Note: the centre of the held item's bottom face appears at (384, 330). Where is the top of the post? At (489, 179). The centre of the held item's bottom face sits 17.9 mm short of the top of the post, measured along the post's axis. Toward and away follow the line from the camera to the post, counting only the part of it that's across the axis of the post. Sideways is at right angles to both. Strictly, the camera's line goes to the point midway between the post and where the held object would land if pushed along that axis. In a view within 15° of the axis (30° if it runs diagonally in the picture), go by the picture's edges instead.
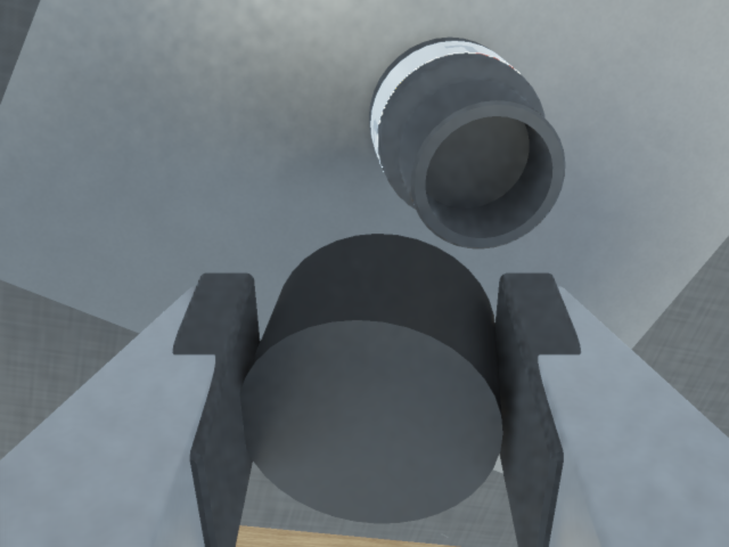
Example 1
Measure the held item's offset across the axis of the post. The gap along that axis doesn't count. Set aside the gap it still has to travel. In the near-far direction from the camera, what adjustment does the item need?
Move it nearer the camera.

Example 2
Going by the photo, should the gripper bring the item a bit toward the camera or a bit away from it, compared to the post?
A bit toward the camera, 5.6 mm.

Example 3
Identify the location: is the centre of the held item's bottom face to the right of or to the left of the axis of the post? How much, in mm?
left, 22.5 mm

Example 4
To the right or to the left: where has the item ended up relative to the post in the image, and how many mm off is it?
To the left, 22.5 mm

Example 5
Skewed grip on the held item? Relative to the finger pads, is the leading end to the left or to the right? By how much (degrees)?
right, 6°

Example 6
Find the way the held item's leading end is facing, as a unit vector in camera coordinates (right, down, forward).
[0.10, -0.49, 0.86]

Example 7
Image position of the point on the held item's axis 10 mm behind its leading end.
(376, 376)

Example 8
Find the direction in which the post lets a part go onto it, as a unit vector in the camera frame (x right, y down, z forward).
[-0.12, -0.47, 0.87]

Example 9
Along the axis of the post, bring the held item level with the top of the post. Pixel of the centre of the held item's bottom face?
(369, 267)

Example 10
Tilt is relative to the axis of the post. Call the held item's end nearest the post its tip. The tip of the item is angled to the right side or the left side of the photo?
It is angled to the right side.

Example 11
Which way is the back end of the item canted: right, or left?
It's canted left.
